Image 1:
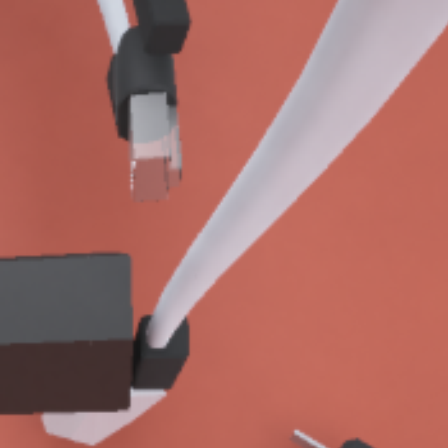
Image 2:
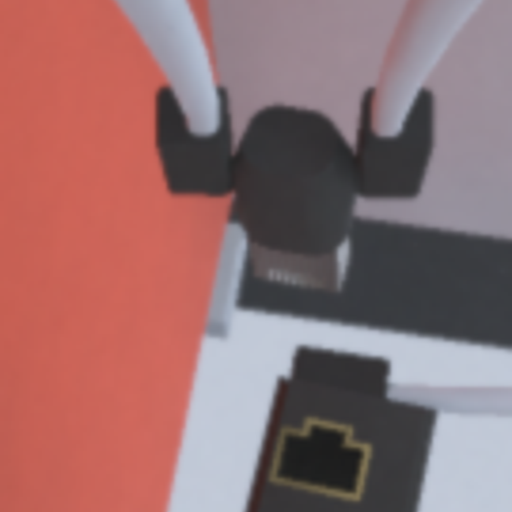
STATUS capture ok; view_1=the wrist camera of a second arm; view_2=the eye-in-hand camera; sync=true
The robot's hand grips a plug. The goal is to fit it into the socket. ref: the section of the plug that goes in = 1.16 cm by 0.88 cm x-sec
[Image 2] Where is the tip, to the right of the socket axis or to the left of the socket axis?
left

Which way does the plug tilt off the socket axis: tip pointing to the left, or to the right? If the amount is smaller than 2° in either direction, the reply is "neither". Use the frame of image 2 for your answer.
right

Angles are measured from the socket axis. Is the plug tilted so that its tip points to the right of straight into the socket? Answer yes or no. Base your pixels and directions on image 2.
yes

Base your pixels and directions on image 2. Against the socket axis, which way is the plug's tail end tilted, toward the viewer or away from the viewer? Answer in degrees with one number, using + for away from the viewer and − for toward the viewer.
-1

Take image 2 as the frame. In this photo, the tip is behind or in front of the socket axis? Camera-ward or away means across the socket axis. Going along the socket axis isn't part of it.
behind

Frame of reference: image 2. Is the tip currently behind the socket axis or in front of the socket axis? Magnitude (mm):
19 mm behind
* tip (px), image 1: (151, 180)
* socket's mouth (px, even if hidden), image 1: (50, 302)
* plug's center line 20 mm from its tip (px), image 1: (145, 97)
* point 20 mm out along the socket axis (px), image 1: (50, 202)
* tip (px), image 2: (302, 263)
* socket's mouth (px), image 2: (320, 463)
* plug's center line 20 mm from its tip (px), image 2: (295, 194)
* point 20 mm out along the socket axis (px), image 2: (323, 420)
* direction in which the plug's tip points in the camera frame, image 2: [0.06, 0.32, 0.95]
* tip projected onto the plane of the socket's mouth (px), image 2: (301, 344)
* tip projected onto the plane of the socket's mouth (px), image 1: (156, 319)
